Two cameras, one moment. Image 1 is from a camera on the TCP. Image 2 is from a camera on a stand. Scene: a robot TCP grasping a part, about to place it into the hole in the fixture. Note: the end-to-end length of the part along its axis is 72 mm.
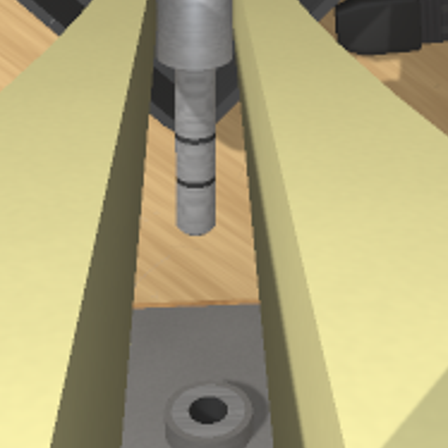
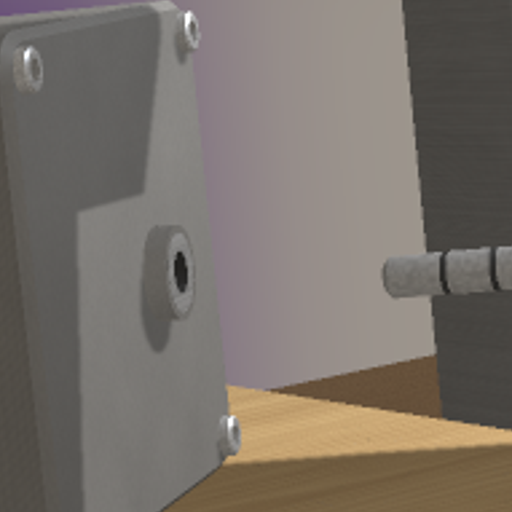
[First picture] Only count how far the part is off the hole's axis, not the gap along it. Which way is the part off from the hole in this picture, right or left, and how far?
Left, 0.8 mm
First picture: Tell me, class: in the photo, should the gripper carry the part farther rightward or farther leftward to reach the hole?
It should carry it farther rightward.
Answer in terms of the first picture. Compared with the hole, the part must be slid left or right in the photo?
Right
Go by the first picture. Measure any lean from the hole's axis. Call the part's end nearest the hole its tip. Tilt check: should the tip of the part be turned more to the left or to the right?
right
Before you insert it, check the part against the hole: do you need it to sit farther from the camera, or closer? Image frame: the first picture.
Closer
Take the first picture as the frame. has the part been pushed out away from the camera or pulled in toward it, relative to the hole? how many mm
pushed out away from the camera, 3.0 mm
